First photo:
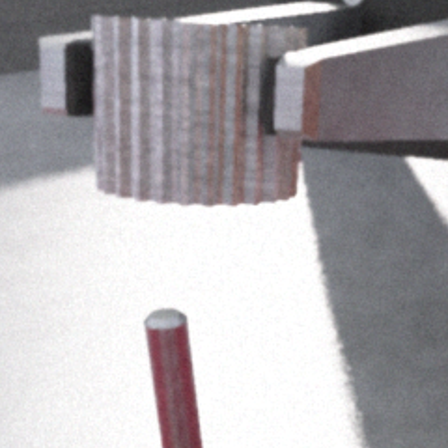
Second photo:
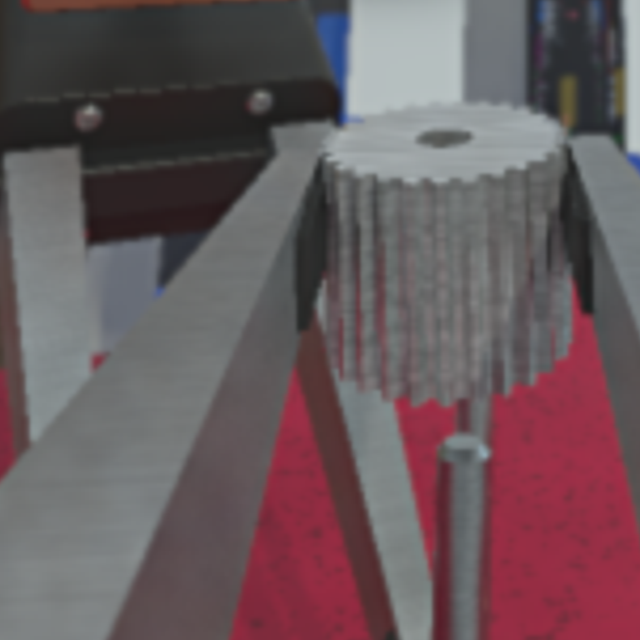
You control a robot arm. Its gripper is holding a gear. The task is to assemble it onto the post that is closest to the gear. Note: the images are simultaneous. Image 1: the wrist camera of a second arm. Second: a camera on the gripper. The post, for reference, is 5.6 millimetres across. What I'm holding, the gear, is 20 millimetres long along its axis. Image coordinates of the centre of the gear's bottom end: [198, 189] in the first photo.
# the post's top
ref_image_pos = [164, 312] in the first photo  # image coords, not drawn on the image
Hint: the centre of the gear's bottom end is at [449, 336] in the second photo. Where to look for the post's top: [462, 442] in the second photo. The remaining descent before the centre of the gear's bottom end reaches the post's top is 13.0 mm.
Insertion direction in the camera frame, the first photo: [0.05, 0.88, 0.46]
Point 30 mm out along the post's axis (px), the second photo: [470, 141]
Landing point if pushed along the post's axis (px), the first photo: [208, 287]

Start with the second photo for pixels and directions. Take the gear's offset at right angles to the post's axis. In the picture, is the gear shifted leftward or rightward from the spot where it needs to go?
It's shifted leftward.
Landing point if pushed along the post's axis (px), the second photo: [446, 481]

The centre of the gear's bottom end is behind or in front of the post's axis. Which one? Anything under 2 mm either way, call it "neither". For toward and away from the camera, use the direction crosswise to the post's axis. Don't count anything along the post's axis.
In front

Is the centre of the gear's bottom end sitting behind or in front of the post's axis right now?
In front
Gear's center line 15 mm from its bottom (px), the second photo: [445, 183]

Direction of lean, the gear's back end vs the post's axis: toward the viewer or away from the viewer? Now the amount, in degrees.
Toward, 9°
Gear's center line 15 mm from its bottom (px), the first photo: [200, 62]

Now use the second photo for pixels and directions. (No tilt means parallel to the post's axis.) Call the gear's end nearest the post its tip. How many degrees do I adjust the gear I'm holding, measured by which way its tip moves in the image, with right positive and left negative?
-3°

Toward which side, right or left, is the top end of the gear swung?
left
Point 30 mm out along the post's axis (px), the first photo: [131, 59]
